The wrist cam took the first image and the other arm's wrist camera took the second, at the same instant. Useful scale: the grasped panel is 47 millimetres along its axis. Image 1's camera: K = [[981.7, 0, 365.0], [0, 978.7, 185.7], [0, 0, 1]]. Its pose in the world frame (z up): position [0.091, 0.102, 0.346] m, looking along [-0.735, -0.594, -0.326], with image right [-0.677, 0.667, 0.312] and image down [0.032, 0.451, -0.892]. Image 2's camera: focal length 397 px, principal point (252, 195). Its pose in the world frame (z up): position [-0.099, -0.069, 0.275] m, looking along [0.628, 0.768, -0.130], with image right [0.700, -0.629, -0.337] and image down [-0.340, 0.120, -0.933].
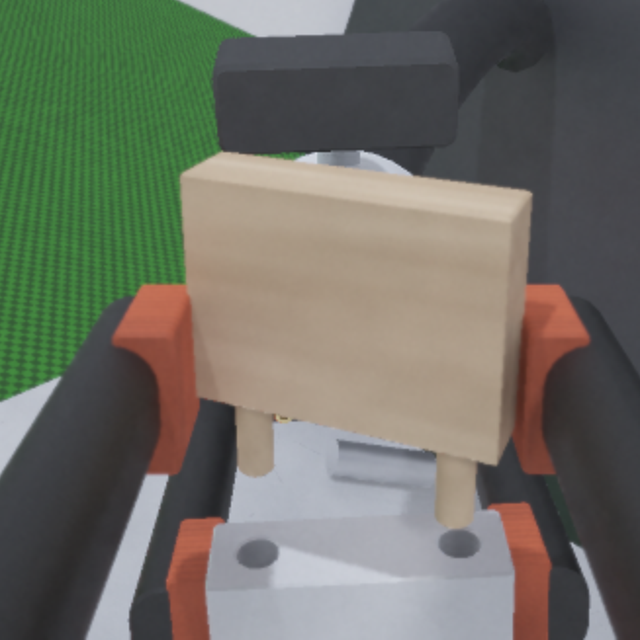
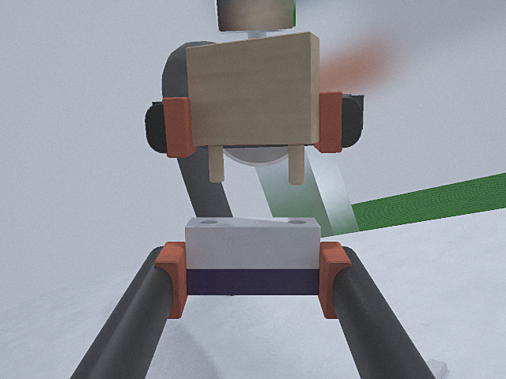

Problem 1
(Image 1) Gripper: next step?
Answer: Turn the grasped panel 24° counterclockwise, as seen from its back end. Move the grasped panel 0.8 mm right and 4.1 mm away from the camera. Then push it straight in.

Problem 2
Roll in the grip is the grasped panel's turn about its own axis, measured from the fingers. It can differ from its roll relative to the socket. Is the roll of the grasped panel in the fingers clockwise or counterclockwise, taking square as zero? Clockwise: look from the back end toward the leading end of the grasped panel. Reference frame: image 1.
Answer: Clockwise

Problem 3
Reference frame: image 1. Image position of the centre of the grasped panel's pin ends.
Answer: (351, 493)

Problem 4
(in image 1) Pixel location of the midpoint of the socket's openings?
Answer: (358, 546)

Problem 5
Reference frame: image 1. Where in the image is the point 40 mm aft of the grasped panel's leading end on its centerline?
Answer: (351, 233)

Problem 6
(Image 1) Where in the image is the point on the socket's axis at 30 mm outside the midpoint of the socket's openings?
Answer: (352, 374)

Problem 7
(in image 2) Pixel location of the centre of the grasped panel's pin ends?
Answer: (255, 183)

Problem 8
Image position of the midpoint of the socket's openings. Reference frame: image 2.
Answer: (252, 221)

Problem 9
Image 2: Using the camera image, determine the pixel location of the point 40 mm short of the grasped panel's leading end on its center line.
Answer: (251, 64)

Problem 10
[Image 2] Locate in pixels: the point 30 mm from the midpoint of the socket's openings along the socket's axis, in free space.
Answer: (252, 134)

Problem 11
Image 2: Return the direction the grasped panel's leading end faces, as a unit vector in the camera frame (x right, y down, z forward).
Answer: [0.03, 0.98, 0.17]

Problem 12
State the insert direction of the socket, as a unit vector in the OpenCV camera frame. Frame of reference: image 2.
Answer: [0.00, 0.99, 0.15]

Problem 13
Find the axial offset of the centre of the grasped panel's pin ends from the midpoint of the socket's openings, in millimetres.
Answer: 13.0 mm

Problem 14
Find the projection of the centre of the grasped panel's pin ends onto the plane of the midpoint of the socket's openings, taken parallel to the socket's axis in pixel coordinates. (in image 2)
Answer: (255, 219)

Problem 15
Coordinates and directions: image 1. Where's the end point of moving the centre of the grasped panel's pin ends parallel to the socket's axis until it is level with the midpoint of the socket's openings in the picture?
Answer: (354, 566)

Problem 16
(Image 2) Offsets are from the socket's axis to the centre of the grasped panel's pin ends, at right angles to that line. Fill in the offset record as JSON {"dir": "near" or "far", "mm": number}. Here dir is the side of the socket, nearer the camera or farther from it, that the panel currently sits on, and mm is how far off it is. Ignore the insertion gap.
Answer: {"dir": "far", "mm": 4.1}

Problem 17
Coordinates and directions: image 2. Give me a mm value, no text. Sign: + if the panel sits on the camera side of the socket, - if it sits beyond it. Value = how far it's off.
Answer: -4.1
